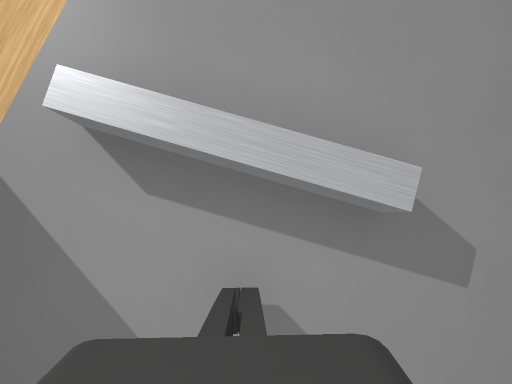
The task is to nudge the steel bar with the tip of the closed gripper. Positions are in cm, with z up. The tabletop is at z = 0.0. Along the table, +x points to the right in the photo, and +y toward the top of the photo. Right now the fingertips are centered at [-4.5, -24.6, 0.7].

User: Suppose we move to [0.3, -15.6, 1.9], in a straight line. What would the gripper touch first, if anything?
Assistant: The steel bar

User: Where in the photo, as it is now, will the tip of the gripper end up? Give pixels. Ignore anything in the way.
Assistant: [335, 121]
